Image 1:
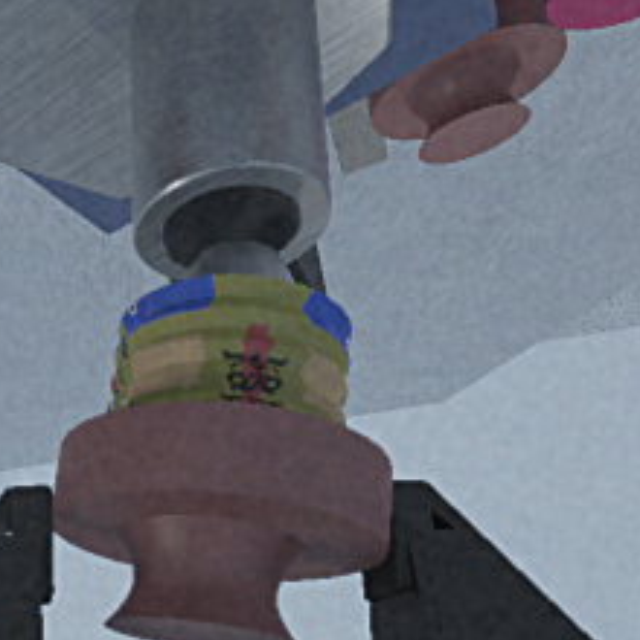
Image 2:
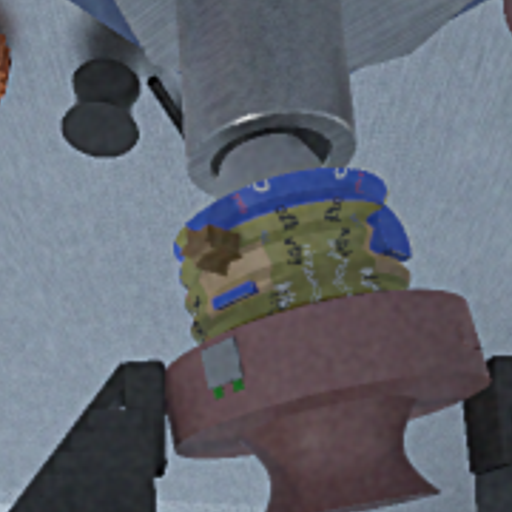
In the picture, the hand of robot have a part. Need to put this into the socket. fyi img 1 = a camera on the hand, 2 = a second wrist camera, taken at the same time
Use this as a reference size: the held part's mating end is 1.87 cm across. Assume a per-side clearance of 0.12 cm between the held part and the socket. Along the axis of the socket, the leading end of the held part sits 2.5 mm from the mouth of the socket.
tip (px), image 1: [237, 267]
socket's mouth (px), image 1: [229, 231]
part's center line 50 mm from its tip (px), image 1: [206, 557]
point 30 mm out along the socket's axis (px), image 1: [237, 406]
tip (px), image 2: [261, 158]
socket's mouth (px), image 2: [270, 162]
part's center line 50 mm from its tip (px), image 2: [328, 435]
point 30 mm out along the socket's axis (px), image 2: [284, 318]
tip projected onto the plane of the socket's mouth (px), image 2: [259, 145]
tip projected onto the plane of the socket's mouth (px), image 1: [237, 253]
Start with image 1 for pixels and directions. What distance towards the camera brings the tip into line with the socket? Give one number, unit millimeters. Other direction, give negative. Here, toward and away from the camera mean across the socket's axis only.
6.3
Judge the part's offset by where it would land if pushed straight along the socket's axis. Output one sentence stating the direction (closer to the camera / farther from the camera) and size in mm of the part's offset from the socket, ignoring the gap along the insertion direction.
The part is 6.3 mm farther from the camera.
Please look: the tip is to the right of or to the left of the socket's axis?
right
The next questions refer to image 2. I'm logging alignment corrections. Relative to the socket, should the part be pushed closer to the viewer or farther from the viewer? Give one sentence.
It should be pushed farther from the viewer.
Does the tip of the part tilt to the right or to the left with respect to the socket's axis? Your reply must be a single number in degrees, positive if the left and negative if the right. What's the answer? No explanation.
8
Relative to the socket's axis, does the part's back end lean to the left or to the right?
right
